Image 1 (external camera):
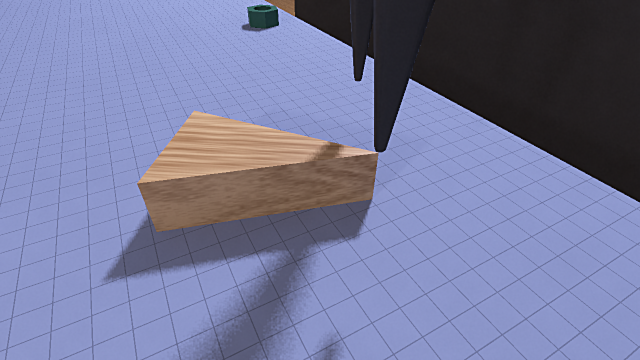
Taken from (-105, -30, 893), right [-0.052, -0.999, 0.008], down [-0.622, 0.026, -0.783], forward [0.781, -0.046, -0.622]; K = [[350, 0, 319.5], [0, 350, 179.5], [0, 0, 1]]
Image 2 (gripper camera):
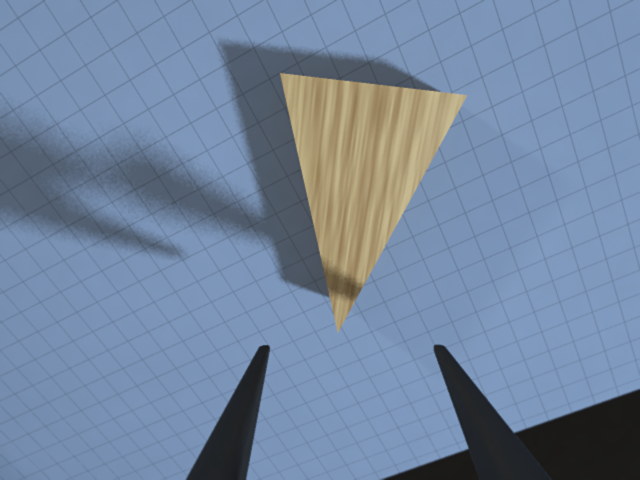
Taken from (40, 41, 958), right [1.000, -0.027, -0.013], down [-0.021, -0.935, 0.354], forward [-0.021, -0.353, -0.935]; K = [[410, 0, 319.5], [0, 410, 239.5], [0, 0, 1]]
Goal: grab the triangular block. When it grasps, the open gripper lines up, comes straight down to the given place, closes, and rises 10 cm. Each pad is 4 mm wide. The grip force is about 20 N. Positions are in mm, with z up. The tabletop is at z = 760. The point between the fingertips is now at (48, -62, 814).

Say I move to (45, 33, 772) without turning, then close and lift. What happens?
A finger hits the triangular block on the way in.

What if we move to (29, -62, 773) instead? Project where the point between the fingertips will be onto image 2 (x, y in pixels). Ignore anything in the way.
(308, 300)
